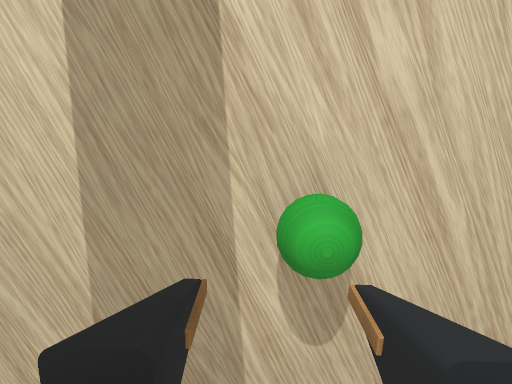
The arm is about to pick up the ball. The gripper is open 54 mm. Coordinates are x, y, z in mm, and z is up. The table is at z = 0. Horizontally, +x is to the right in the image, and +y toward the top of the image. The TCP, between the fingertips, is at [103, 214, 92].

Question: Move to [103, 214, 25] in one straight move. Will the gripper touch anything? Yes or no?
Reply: Yes
